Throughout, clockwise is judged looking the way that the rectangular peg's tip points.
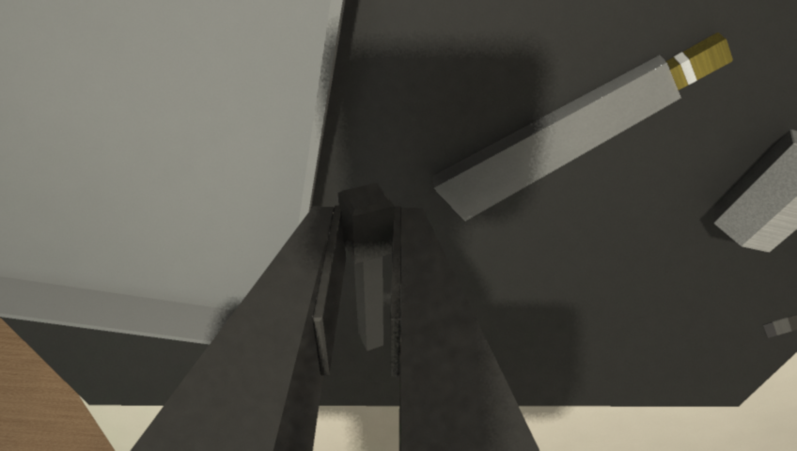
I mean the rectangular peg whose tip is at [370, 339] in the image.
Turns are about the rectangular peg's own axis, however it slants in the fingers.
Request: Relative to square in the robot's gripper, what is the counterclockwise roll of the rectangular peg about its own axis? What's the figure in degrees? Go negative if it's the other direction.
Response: 24.5
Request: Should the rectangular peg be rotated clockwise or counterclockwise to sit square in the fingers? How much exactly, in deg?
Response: Clockwise, 24.5°
